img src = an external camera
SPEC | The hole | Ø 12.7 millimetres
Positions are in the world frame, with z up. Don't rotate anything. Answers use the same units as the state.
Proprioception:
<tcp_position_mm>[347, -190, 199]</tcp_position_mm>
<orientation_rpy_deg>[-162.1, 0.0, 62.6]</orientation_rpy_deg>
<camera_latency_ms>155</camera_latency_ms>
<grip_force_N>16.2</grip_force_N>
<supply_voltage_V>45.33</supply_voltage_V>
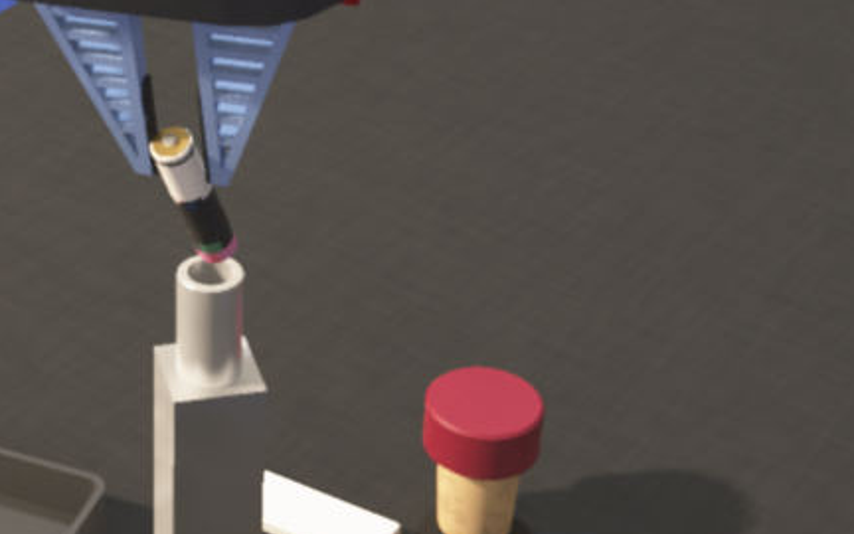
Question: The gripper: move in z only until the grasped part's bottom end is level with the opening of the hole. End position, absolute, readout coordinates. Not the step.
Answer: [347, -190, 185]
